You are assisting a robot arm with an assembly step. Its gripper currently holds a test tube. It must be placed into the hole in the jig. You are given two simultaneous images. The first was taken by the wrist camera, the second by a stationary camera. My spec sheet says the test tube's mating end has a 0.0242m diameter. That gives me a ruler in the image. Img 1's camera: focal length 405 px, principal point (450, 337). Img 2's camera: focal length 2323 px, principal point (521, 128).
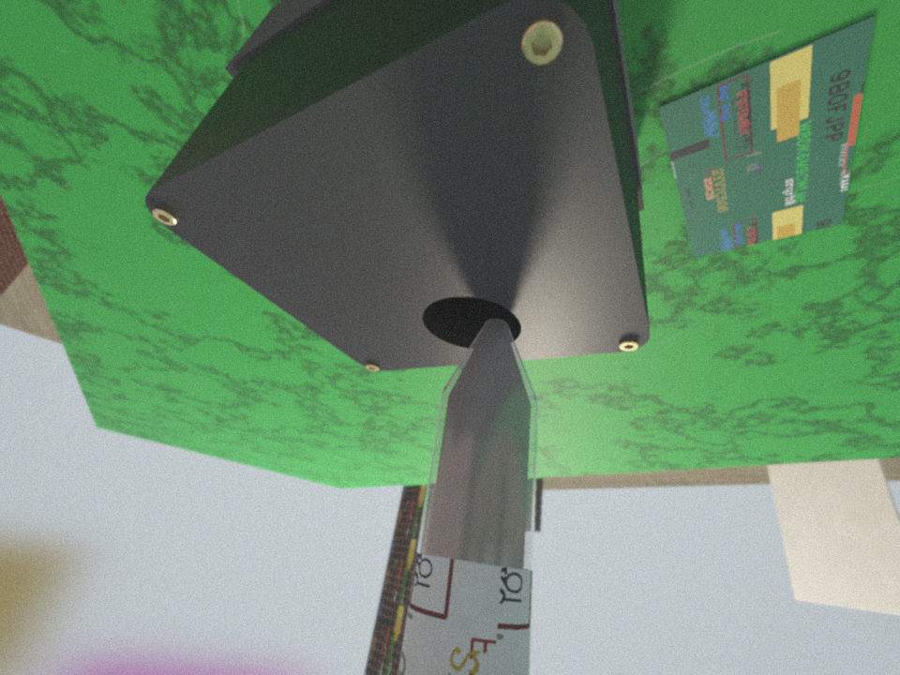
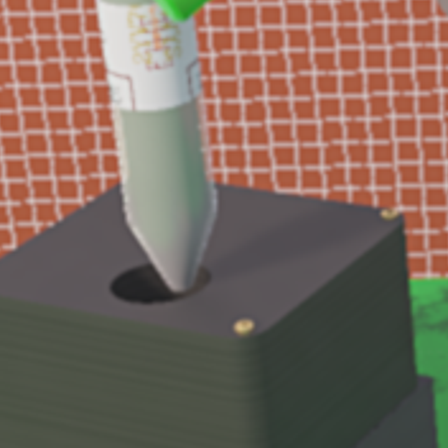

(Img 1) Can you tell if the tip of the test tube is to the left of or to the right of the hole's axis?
Right
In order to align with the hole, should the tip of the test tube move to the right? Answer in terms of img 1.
No
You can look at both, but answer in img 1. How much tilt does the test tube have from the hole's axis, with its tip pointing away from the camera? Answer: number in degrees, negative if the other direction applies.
-1
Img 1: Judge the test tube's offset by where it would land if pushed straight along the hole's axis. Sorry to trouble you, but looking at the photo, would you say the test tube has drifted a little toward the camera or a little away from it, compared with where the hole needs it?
toward
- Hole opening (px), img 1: (471, 325)
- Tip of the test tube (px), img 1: (496, 324)
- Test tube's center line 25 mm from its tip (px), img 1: (488, 411)
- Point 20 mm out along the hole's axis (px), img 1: (460, 391)
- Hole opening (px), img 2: (160, 282)
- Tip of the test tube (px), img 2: (181, 285)
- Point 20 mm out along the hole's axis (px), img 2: (152, 215)
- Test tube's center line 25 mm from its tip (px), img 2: (171, 203)
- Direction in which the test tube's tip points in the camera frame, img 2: [0.06, 0.92, 0.39]
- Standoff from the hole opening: 0.3 mm
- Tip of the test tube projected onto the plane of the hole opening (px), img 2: (181, 286)
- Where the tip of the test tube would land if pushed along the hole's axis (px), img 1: (496, 323)
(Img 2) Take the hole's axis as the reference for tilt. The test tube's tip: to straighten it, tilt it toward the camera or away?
Toward, by 2°.
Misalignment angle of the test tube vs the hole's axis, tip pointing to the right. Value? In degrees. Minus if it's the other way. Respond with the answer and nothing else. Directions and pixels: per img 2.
1
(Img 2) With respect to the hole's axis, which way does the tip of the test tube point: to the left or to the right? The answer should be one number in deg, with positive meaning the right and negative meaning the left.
1
